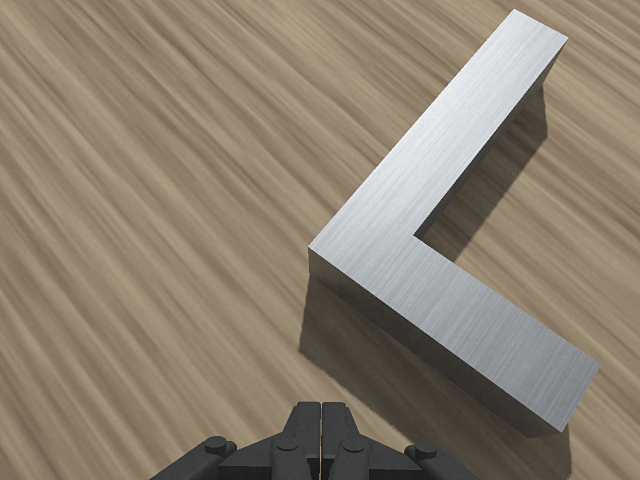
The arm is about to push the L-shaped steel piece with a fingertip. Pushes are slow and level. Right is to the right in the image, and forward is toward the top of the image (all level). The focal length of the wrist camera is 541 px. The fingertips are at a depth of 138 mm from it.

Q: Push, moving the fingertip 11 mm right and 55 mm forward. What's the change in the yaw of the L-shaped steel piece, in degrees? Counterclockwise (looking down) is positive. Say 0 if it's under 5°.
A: -10

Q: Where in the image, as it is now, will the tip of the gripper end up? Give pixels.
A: (357, 249)

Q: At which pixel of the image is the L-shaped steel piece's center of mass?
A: (451, 209)
